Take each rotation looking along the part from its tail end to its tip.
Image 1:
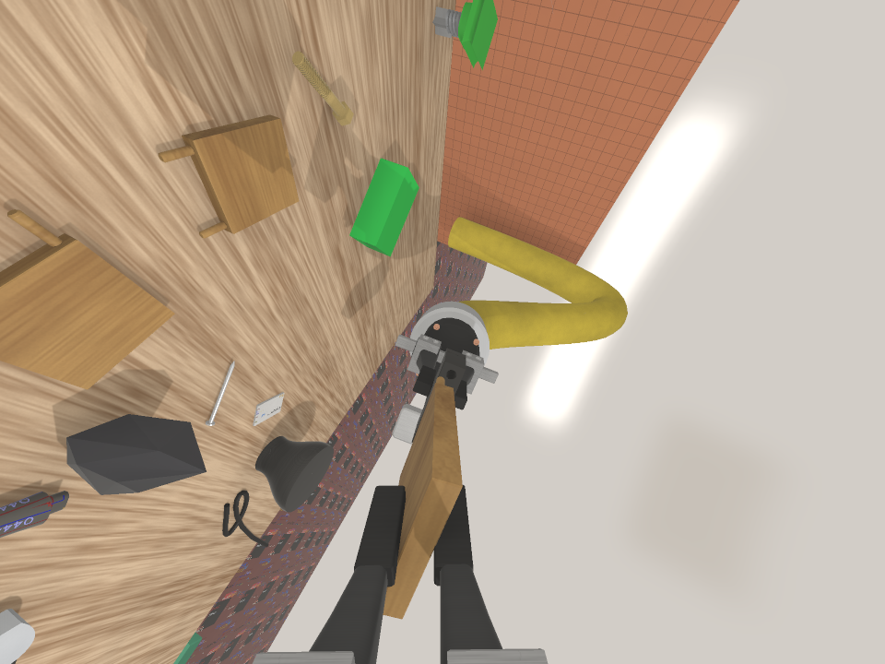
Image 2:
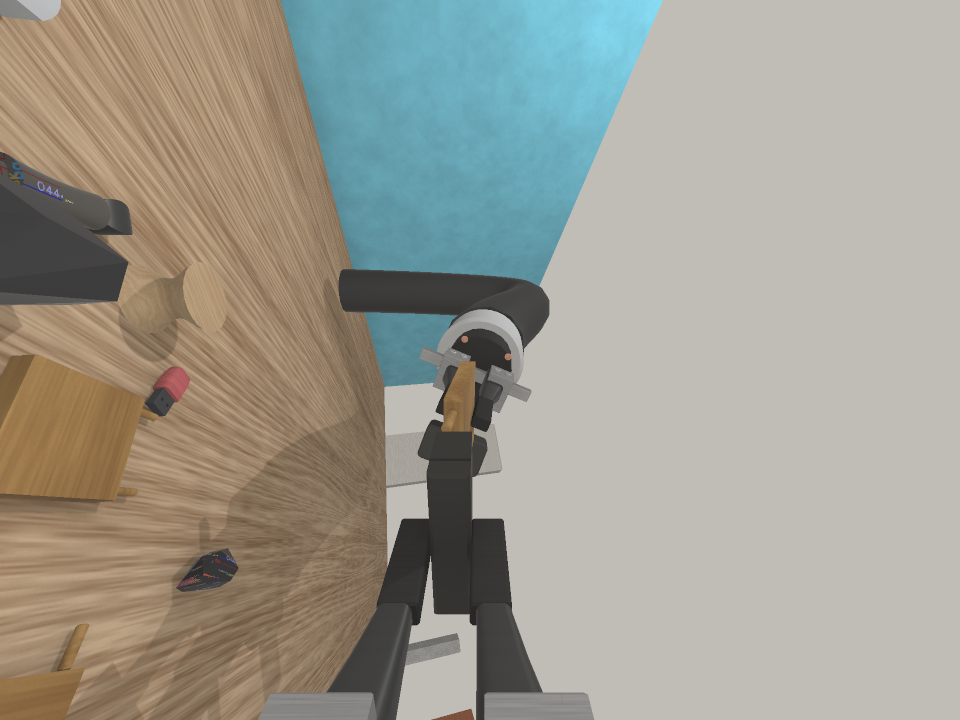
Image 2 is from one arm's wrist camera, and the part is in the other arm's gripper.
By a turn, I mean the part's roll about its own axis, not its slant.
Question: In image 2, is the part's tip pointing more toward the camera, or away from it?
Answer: toward
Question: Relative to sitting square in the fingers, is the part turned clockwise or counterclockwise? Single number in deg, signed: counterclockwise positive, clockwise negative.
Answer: -20
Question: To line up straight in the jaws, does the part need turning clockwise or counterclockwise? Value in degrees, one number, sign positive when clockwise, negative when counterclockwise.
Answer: -20
